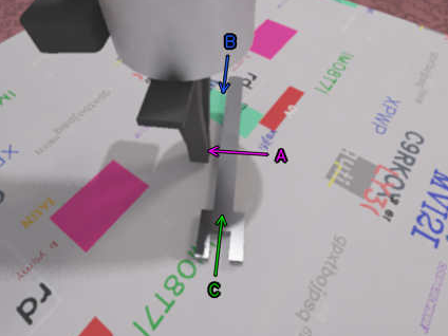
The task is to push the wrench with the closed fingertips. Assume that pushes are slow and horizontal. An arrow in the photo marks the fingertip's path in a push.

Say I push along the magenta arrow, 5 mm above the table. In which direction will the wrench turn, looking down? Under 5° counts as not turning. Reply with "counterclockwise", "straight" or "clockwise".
counterclockwise
